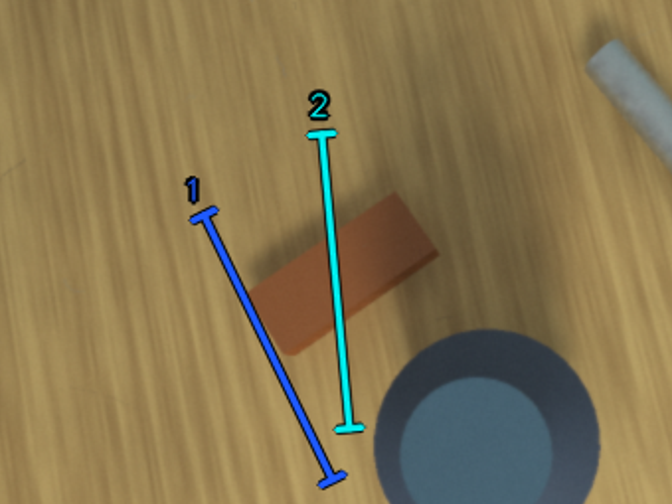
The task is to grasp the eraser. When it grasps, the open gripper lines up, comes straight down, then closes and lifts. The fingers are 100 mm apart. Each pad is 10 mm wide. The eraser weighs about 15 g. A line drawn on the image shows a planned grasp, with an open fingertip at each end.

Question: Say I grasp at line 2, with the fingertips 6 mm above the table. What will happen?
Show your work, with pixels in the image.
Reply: Open fingertips: (321, 134) and (349, 428)
Way in: clear.
The fingers overlap it by 7 mm from their tips.
Width at the pads: 31 mm
Once gripped, the pads press on it about 10° from head-on.
Weight: about 15 g
Center of mass: (344, 274), 4 mm horizontally from the middle of where it's gripped
The pads can hold that.
Answer: It's held firmly, and lifts cleanly.
